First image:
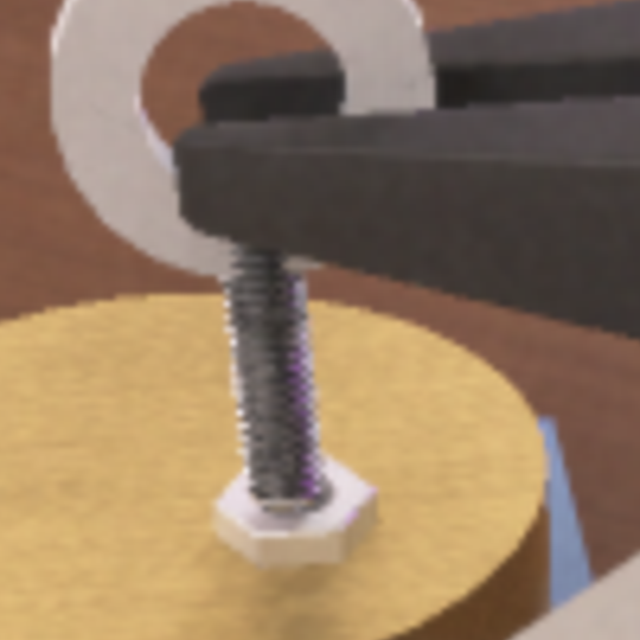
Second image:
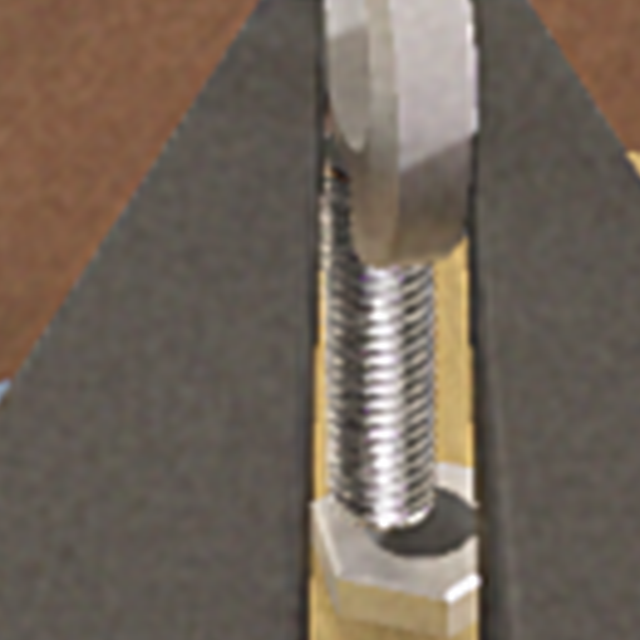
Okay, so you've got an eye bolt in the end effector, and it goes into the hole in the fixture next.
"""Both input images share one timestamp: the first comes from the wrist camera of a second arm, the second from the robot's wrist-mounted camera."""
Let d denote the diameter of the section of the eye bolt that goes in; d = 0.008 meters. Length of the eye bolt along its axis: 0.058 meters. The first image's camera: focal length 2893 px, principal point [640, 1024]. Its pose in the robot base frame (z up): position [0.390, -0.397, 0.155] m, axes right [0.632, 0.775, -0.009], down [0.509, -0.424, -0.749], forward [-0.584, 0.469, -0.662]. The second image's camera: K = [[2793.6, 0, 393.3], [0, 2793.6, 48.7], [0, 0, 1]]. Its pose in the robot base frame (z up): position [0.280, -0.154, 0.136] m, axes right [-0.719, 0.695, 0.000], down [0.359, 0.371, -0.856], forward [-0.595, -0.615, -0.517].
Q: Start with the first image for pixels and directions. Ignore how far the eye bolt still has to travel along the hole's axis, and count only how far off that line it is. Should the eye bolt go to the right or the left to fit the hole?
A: It should go to the right.
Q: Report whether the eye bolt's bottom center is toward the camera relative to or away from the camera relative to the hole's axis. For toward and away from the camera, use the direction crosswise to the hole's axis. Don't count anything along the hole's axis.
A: Toward
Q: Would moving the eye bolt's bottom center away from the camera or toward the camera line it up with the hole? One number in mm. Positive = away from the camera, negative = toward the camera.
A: 3
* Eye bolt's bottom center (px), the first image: [286, 489]
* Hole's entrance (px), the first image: [294, 494]
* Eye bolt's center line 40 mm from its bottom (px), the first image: [245, 106]
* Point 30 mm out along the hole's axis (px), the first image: [266, 216]
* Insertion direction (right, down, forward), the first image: [0.01, 0.75, 0.66]
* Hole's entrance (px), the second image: [420, 521]
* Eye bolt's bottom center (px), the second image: [382, 495]
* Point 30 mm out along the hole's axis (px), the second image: [423, 176]
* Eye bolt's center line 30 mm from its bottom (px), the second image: [376, 147]
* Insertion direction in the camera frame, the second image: [0.00, 0.86, 0.52]
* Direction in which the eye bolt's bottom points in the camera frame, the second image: [0.01, 0.86, 0.52]
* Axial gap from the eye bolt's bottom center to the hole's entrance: 2 mm
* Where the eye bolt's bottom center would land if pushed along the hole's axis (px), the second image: [382, 519]
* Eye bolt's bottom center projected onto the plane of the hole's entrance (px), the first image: [288, 508]
